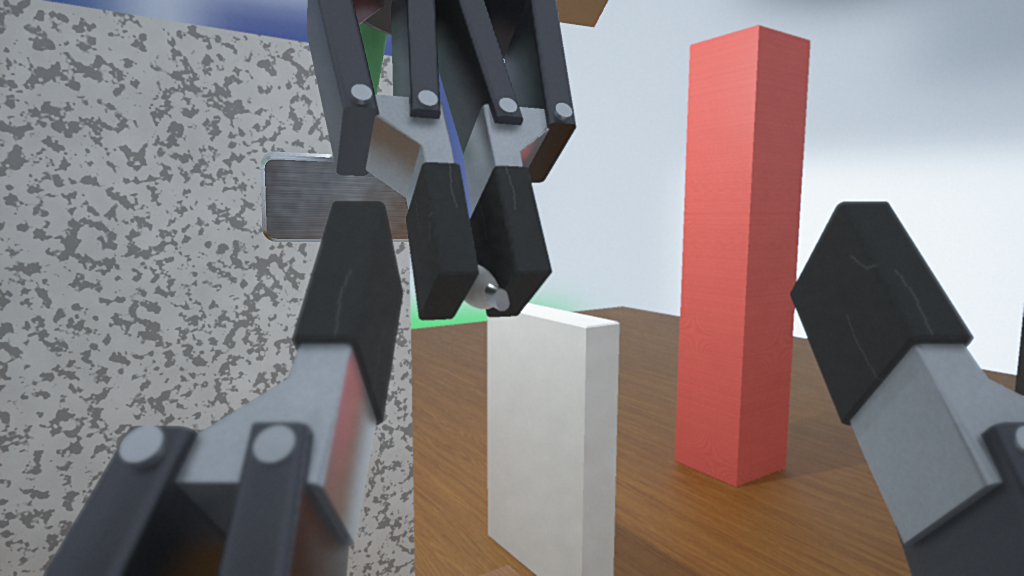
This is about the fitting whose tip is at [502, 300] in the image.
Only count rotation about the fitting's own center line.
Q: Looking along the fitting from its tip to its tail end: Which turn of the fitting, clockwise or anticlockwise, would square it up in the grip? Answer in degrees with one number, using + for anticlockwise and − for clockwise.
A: -17
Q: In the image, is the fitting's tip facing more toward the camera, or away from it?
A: toward
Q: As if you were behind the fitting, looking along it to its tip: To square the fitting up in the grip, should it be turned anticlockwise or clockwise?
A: anticlockwise
